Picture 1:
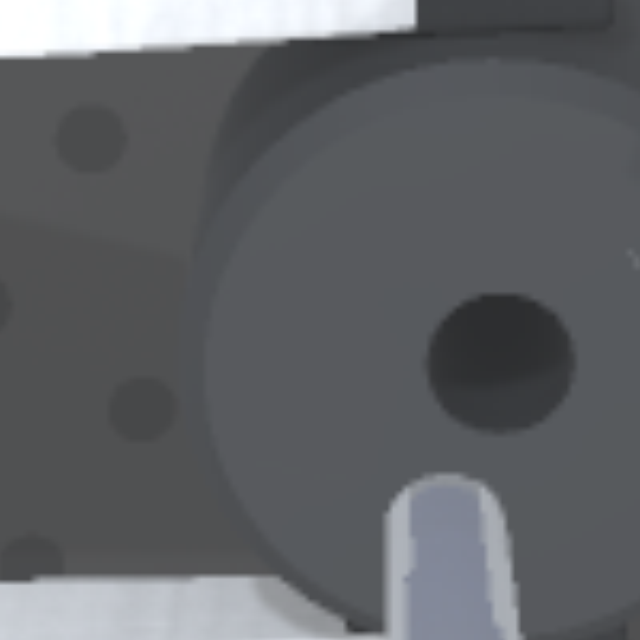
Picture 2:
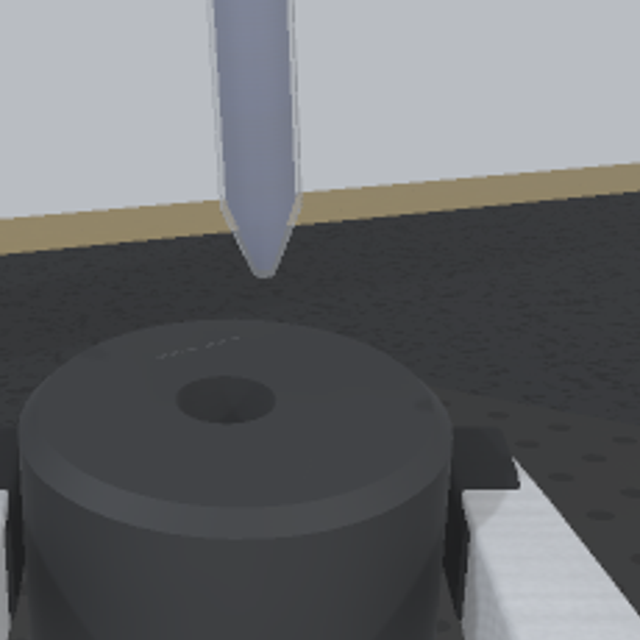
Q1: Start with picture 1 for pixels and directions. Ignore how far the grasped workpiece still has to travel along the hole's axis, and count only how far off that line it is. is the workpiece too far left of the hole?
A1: yes

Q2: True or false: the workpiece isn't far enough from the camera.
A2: False

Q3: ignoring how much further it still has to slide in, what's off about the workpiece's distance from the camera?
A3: it's too far

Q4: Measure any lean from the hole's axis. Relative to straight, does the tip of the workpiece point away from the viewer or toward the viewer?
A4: away

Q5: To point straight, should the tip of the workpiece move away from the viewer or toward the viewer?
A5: toward
